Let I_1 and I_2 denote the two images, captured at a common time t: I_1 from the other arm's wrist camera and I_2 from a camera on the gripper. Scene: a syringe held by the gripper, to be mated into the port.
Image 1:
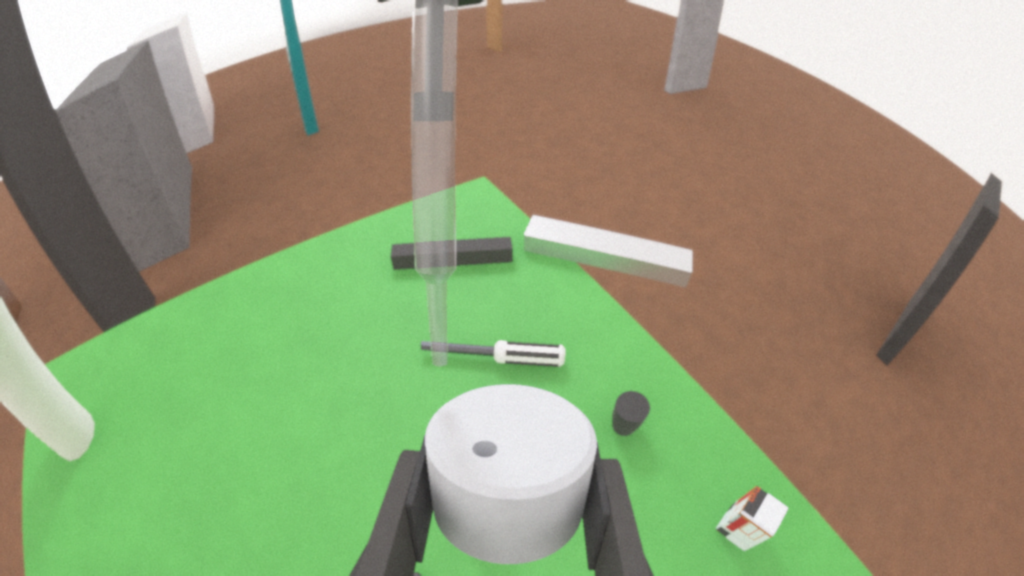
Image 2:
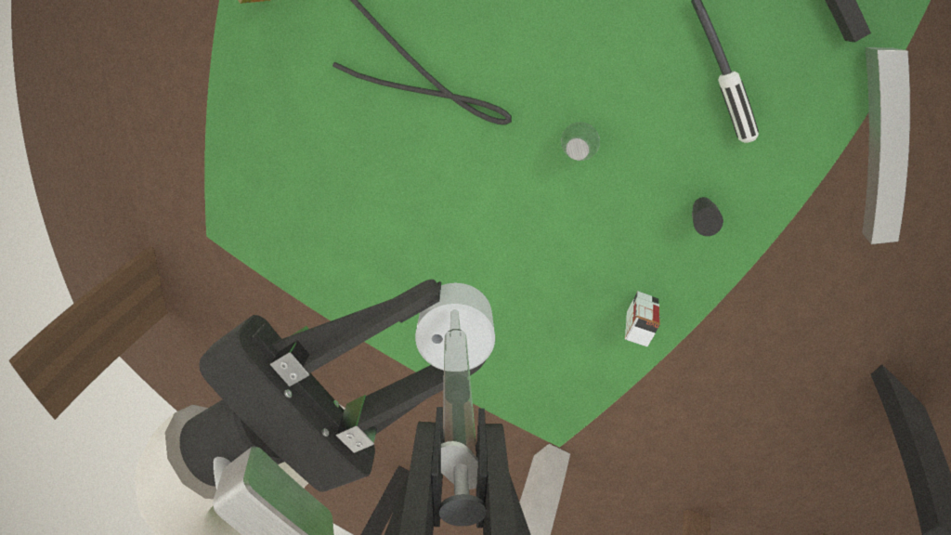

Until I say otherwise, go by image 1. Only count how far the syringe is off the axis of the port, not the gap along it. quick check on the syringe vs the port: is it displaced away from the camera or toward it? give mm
away from the camera, 19.7 mm

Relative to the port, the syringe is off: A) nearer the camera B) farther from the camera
B

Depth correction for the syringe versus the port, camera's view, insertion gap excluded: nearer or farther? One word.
nearer

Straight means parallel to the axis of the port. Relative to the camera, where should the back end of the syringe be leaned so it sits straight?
Toward the camera

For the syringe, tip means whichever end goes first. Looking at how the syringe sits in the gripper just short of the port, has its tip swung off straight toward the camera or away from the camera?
Its tip has swung 3° toward the camera.

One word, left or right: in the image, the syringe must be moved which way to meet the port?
right

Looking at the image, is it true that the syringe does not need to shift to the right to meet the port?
No
